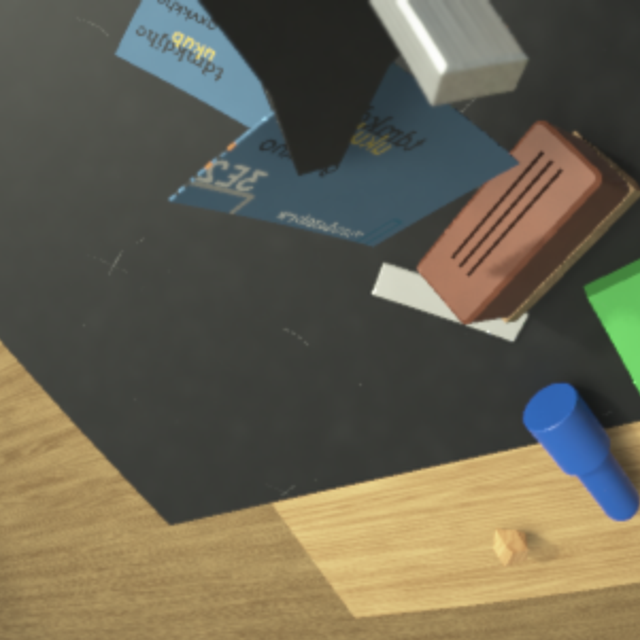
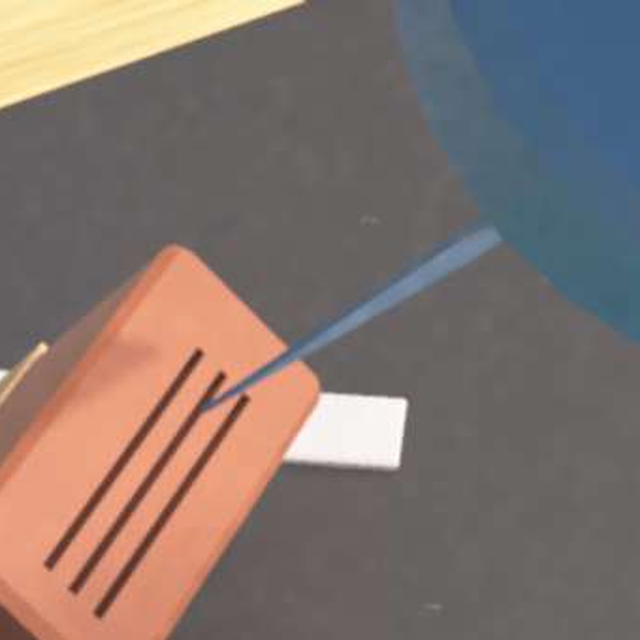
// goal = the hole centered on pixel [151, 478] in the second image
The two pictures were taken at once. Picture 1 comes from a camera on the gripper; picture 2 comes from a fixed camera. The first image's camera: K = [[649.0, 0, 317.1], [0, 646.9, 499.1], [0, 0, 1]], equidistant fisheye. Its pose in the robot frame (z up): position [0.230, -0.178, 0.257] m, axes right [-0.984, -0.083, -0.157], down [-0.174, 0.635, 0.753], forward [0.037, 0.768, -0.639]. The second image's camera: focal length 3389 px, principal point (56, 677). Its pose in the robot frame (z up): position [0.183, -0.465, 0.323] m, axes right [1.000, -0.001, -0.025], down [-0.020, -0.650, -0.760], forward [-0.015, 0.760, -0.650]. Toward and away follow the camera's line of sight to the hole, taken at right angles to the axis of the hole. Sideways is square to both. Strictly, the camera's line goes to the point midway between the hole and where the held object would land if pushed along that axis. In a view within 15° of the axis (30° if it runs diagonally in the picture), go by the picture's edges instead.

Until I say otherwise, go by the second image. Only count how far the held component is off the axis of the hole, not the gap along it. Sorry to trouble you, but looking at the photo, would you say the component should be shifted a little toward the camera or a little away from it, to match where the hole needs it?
away
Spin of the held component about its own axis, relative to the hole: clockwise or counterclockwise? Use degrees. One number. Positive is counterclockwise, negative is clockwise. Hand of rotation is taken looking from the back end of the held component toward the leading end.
-17.4
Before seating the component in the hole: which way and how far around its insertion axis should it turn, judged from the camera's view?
counterclockwise 17.4°
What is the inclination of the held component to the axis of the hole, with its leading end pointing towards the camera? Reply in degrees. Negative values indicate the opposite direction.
-11.0
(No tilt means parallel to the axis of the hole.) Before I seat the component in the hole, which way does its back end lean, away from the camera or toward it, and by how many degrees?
Toward the camera, by 11.0 degrees.
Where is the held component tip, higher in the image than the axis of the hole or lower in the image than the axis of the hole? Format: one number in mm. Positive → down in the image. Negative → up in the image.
0.1
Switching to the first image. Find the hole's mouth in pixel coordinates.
(504, 215)
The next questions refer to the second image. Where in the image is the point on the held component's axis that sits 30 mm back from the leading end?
(478, 238)
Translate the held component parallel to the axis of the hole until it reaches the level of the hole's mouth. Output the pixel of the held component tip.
(145, 483)
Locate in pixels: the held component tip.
(342, 330)
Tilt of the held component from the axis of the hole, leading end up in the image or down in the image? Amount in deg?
Up, 2.5 degrees
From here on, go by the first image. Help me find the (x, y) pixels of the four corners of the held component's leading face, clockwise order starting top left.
(376, 242), (515, 163), (516, 166), (377, 244)
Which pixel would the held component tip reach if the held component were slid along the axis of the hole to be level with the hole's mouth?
(507, 212)
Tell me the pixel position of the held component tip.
(443, 204)
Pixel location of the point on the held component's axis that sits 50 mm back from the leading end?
(355, 164)
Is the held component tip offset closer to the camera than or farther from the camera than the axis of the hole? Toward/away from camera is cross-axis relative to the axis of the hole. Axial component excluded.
Closer
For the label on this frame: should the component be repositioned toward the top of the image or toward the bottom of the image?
Bottom
